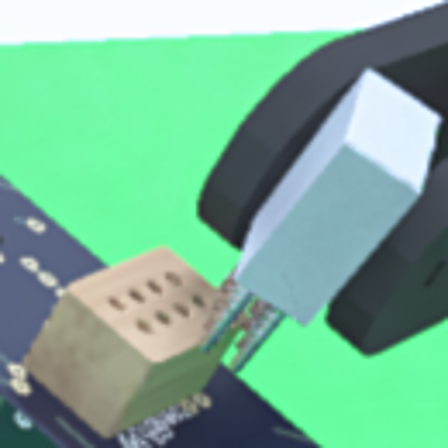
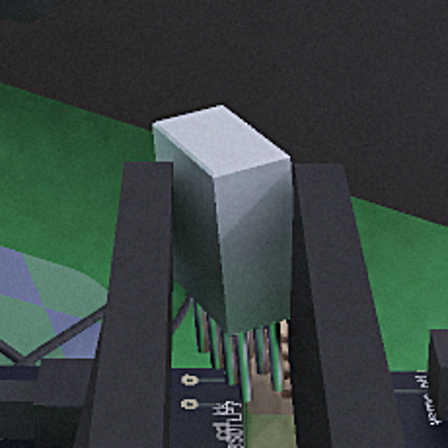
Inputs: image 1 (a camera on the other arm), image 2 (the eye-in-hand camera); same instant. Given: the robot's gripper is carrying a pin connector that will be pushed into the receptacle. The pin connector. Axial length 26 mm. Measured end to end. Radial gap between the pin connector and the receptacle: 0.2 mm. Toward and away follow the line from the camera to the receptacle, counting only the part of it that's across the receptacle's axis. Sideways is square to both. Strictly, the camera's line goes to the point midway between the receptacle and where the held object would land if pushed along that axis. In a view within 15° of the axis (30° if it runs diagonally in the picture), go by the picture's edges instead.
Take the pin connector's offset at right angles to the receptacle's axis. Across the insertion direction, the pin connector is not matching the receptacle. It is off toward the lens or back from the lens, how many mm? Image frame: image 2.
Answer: Toward the lens, 2.9 mm.
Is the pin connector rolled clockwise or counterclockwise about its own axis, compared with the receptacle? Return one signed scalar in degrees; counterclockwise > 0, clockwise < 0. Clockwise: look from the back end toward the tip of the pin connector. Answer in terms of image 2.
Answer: 24
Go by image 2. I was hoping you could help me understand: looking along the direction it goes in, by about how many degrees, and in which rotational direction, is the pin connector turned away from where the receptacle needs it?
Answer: 24° counterclockwise
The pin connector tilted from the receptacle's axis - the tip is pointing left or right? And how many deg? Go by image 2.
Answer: right, 6°
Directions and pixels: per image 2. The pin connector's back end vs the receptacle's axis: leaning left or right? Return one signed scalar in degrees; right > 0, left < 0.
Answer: -6
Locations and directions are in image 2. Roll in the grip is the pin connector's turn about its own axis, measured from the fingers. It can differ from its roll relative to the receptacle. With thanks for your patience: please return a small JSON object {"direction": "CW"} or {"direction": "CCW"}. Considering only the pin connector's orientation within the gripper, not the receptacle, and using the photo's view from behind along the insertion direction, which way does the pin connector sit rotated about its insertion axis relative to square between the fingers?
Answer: {"direction": "CCW"}
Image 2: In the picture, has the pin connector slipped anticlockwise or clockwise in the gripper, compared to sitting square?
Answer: anticlockwise
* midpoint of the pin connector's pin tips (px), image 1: (228, 329)
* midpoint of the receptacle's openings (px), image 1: (160, 302)
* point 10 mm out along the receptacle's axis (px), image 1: (212, 220)
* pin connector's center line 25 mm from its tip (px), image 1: (389, 135)
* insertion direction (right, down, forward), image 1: [-0.37, 0.67, 0.64]
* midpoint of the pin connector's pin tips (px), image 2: (240, 368)
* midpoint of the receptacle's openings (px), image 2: (300, 364)
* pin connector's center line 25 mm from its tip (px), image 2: (219, 145)
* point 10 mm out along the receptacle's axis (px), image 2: (303, 279)
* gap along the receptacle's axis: 1.1 mm
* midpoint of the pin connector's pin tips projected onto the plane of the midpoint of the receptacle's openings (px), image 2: (240, 377)
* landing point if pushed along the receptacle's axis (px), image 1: (222, 338)
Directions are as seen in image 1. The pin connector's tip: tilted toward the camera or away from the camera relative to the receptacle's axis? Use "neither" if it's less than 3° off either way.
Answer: neither
